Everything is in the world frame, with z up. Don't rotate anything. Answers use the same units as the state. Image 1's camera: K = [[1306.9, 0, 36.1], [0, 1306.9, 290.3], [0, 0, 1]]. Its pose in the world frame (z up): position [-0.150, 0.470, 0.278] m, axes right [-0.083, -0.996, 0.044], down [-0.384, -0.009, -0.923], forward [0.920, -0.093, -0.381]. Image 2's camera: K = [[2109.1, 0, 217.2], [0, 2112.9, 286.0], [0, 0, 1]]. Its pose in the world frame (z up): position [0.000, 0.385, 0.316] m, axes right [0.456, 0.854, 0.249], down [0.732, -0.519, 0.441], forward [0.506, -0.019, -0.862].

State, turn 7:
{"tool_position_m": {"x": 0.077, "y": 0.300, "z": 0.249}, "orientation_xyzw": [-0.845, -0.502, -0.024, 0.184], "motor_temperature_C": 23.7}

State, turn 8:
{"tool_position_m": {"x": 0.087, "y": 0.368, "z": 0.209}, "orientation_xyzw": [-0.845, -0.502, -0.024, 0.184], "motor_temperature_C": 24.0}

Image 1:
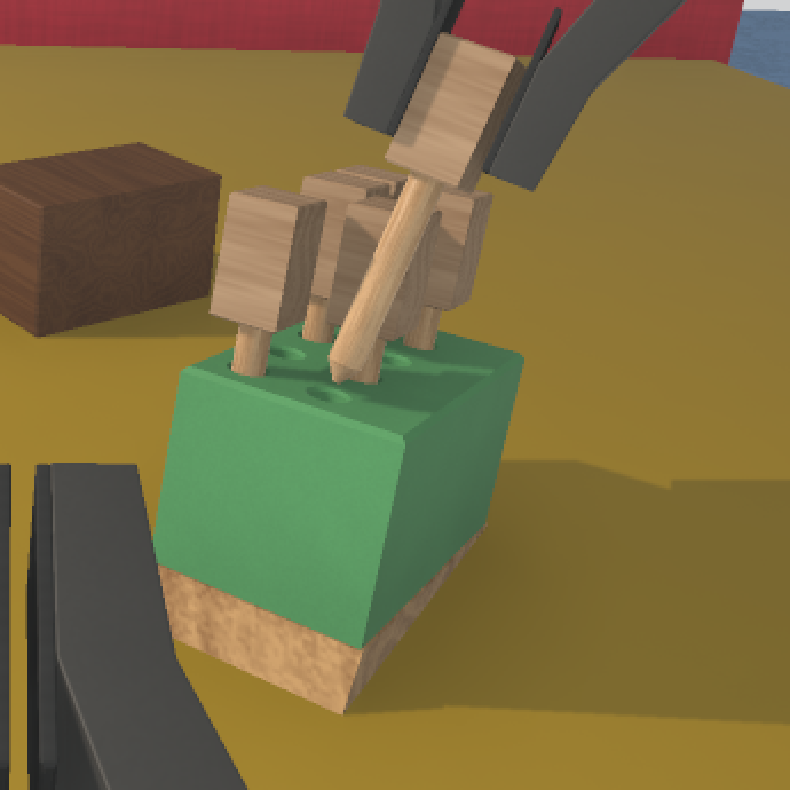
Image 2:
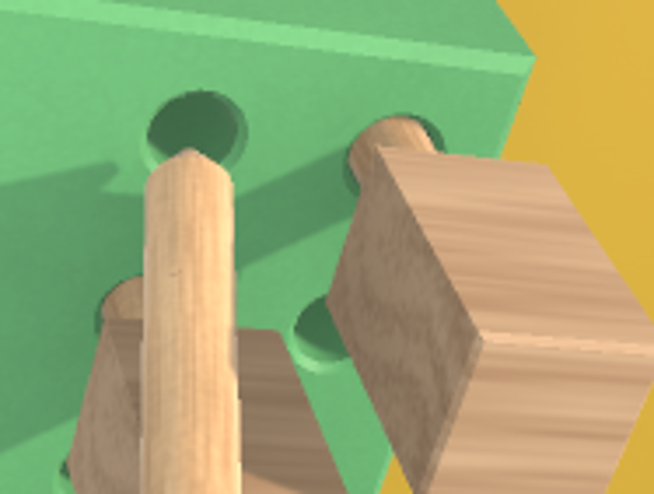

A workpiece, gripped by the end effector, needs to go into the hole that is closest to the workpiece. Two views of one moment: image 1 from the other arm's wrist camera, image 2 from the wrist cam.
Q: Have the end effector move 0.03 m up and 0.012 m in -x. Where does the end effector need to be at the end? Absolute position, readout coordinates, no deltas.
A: {"x": 0.075, "y": 0.368, "z": 0.239}

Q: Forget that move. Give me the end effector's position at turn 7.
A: {"x": 0.077, "y": 0.300, "z": 0.249}
